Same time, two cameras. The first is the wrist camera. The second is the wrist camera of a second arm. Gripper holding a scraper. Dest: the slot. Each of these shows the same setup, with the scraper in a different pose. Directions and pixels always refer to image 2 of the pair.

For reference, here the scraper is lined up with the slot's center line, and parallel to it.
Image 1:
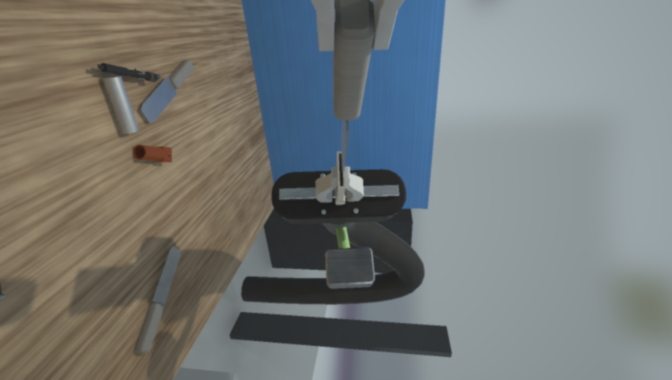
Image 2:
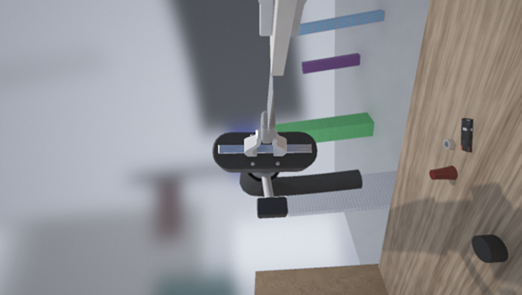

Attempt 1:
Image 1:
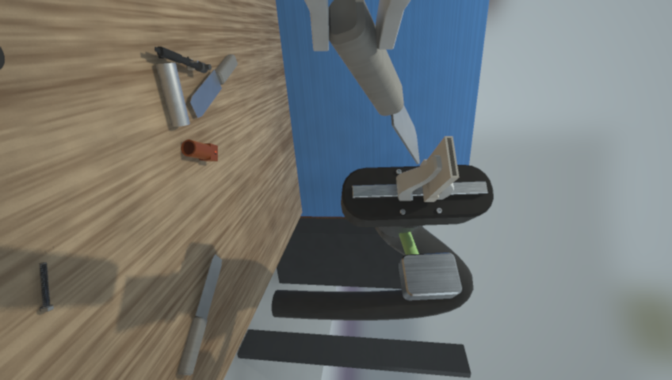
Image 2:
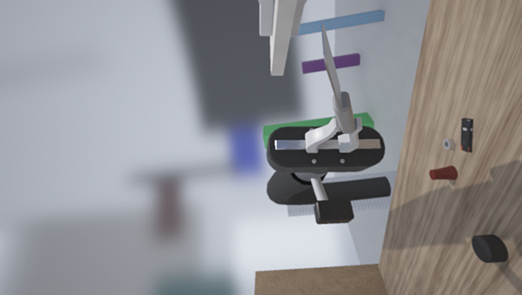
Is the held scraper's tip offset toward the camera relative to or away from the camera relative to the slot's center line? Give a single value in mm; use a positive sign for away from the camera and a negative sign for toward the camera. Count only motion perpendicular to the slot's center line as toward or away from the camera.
11.4

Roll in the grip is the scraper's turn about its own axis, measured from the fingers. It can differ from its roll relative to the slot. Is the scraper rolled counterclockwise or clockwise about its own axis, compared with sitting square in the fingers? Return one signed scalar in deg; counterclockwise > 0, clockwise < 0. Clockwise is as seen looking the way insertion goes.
1
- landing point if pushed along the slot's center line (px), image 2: (323,36)
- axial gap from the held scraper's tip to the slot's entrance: 1.2 mm

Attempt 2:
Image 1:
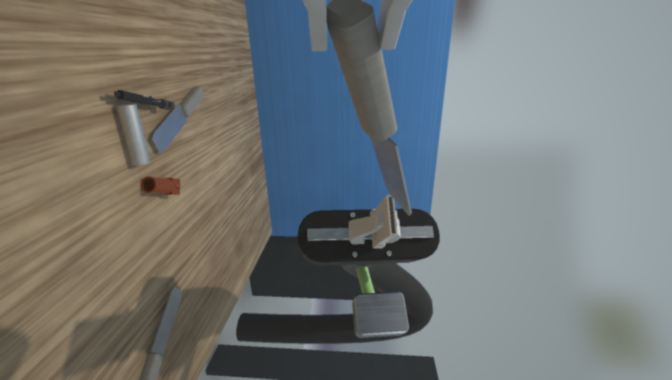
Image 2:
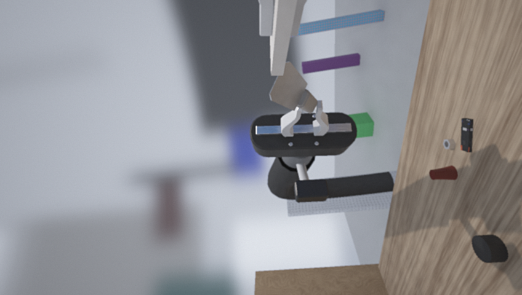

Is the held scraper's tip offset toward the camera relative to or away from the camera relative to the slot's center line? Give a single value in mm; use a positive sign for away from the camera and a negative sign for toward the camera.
-0.2

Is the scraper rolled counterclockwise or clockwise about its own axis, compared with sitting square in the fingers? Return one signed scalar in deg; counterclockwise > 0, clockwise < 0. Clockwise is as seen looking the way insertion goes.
28
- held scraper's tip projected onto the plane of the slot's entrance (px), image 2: (280,47)
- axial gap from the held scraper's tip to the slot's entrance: 29.6 mm

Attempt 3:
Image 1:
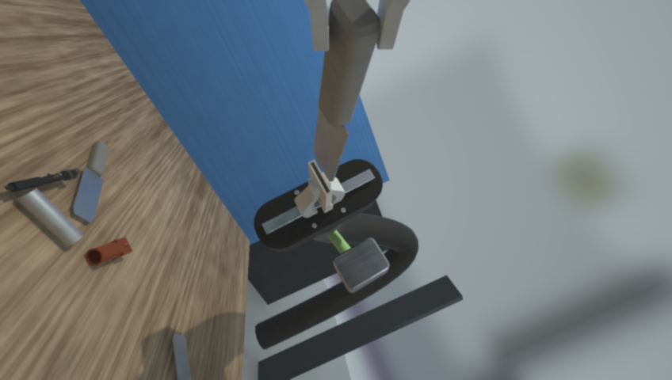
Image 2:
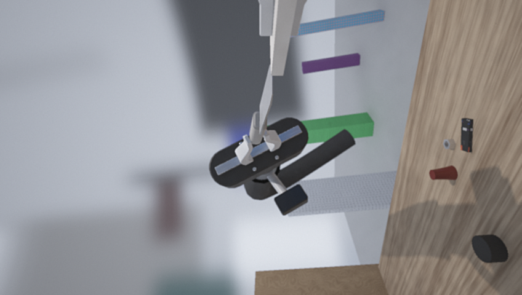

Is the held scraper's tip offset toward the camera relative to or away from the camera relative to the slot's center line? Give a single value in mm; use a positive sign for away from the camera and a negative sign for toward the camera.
-2.7

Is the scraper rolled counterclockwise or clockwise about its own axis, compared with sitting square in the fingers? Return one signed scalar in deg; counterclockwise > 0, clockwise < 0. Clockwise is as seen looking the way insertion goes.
28
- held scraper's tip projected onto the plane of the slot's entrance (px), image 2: (275,51)
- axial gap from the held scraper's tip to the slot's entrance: 25.1 mm

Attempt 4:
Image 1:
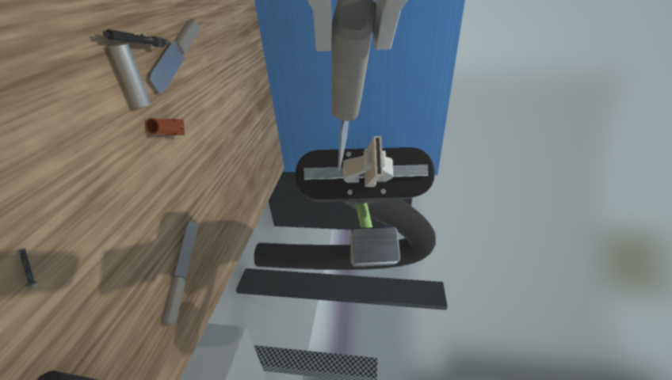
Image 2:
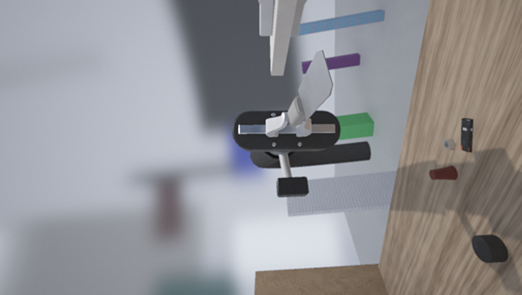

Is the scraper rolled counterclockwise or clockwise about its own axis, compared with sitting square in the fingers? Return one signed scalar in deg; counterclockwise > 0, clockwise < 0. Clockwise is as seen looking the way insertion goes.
-14
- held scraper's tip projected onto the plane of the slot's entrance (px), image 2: (334,52)
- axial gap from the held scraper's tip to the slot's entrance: 12.9 mm
